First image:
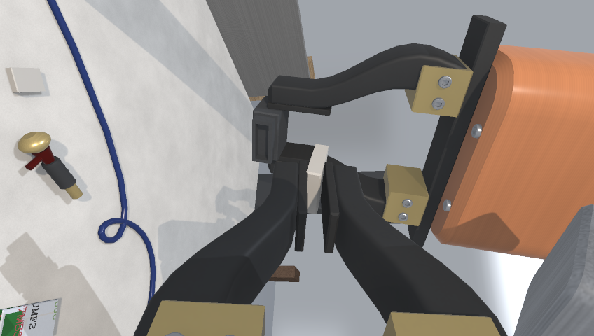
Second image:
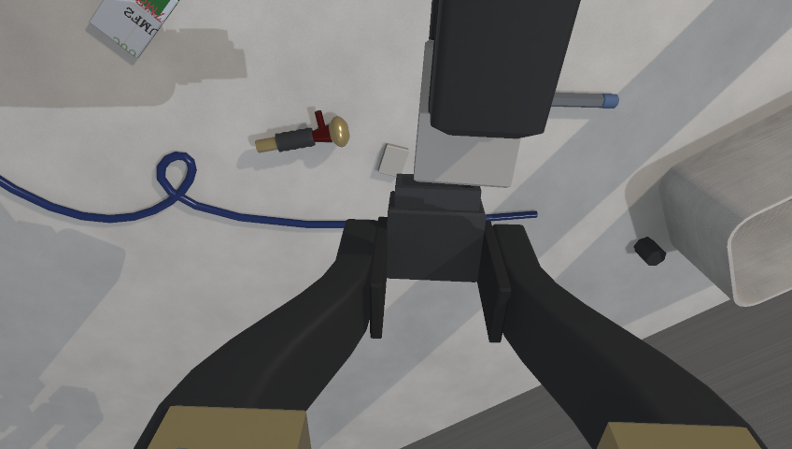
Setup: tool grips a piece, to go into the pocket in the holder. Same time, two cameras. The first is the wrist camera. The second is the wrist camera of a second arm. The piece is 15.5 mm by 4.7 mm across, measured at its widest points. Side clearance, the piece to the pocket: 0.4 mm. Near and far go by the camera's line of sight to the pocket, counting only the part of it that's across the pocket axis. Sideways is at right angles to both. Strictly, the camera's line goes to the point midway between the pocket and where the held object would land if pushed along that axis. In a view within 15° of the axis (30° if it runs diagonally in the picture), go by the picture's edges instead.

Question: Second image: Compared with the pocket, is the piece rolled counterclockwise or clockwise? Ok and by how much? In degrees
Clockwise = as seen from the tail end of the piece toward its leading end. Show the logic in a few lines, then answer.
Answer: Across its leading end, its midline runs from (416, 177) to (504, 183)
Matched to the pocket, that would run from (416, 176) to (504, 183)
So it's rolled about 1° counterclockwise
So: Counterclockwise, 1°
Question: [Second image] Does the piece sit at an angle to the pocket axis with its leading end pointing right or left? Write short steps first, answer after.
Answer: Leading end at (460, 180)
10 mm back along its center line: (469, 120)
If it were straight, that would be at (466, 119)
The difference has a component of 2.8 px right
At about 6.56 px/mm, that's 2.8 / 6.56 = 0.4 mm
Its tail end leans asin(0.4 / 10) = 2° that way, so its leading end points left
So: Left
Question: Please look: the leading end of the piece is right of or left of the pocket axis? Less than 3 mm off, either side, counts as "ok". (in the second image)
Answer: Right
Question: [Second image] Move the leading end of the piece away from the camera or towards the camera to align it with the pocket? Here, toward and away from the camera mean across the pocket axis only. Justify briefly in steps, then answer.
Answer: The second image: leading end at (460, 180), pocket at (437, 181)
The first image: leading end at (320, 163), pocket at (261, 142)
Let g be the gap along the axis, d the offset away from the second image's camera, and s the offset to the right in the second image
s ≈ 4.4 mm
In the second image it looks 0.5 mm out along the axis: 0.92 g + 0.39 d - 0.01 s = 0.5
In the first image it looks 21.9 mm across the axis (right is positive): -0.92 d - 0.38 s = 21.9
Solving: g = 11.5 mm, d = -25.6 mm
So: Away
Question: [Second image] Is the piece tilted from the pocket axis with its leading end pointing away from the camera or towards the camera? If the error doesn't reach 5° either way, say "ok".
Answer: ok
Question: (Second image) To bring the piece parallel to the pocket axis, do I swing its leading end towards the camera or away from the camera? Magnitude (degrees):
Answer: 0°
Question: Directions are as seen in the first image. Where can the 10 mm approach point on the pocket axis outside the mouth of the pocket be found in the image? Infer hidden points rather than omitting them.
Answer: (254, 154)
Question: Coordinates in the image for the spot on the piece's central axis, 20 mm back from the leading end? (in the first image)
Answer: (311, 193)
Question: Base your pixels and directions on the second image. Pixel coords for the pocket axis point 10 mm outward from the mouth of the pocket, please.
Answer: (440, 139)
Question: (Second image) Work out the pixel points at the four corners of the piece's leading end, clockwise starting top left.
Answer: (416, 172), (502, 178), (506, 188), (416, 181)
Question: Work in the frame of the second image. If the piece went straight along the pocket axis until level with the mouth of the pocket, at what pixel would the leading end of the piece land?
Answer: (454, 239)
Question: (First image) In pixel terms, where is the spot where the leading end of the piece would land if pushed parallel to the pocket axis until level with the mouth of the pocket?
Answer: (324, 148)
